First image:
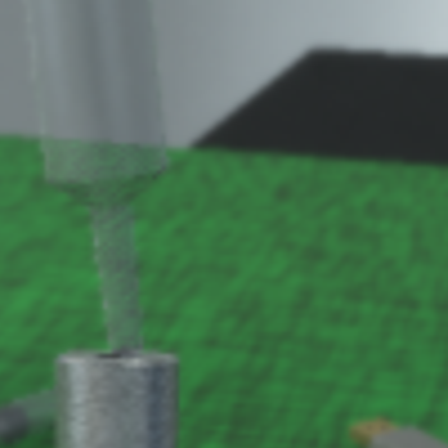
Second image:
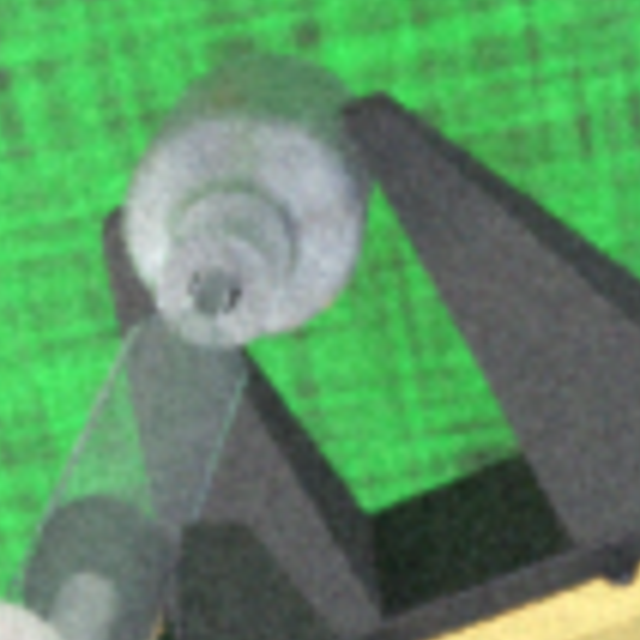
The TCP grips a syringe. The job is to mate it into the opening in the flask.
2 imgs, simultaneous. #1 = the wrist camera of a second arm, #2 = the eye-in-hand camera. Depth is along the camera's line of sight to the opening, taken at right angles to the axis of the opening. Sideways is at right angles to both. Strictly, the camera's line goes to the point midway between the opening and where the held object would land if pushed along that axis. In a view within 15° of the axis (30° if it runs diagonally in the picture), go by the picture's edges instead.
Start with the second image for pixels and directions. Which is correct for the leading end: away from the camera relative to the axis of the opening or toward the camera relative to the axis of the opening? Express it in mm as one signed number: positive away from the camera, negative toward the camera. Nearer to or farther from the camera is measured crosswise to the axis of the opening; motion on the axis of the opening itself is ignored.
-1.4
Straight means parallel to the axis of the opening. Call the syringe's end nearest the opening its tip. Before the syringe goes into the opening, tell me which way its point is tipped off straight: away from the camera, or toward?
Toward
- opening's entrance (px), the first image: [117, 355]
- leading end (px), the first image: [126, 350]
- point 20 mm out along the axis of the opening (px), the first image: [119, 147]
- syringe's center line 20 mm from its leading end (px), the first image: [104, 144]
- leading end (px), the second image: [216, 280]
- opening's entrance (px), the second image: [214, 292]
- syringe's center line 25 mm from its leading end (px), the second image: [164, 409]
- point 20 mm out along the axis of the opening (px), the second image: [185, 364]
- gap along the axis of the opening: 0.4 mm
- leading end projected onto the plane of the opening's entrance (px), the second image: [217, 279]
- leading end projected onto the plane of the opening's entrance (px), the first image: [126, 354]
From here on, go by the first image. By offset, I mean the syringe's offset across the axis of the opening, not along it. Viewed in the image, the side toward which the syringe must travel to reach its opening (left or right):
Left
